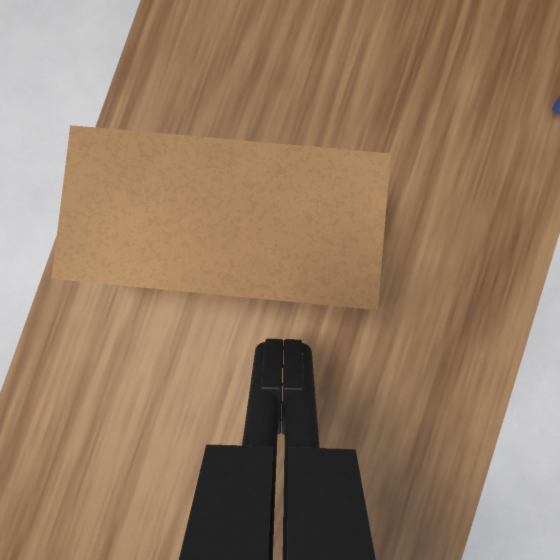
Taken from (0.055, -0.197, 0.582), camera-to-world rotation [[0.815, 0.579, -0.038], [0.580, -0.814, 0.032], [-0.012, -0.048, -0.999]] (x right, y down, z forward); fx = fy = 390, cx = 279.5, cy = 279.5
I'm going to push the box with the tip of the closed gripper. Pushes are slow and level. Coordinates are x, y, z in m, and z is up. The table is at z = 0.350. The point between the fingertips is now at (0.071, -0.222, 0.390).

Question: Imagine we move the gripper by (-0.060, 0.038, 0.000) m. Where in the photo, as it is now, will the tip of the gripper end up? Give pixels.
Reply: (228, 227)

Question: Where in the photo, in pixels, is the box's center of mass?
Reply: (232, 230)

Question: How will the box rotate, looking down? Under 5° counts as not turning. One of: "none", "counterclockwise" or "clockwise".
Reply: none

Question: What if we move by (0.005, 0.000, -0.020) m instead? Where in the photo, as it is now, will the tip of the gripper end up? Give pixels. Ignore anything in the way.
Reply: (290, 359)

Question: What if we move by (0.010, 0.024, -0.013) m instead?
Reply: (325, 329)

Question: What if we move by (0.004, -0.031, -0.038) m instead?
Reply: (258, 397)

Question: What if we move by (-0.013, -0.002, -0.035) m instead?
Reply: (263, 339)

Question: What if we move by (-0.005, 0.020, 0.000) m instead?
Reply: (298, 322)

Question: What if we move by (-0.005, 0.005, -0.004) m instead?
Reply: (280, 345)
